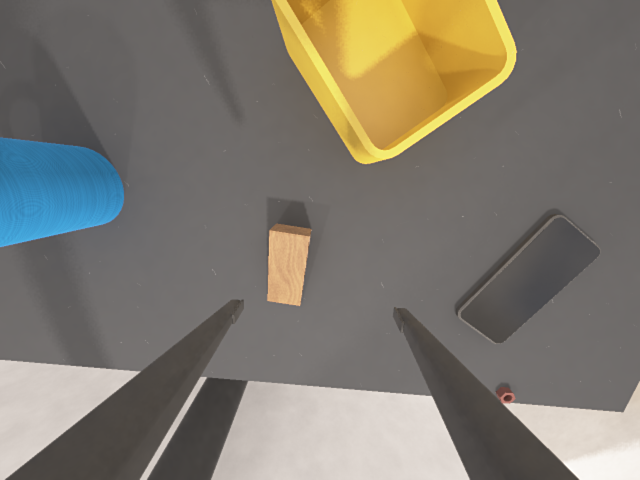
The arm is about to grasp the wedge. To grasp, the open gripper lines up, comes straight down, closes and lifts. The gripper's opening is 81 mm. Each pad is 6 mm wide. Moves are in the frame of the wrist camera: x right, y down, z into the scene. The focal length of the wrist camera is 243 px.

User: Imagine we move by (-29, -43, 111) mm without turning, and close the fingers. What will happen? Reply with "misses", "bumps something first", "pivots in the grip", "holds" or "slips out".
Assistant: holds

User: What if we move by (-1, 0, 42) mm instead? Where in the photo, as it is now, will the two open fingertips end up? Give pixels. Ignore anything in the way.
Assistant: (261, 288) and (374, 294)

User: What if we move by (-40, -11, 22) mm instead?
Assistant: (191, 277) and (318, 284)

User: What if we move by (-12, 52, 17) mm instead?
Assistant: (232, 380) and (364, 387)
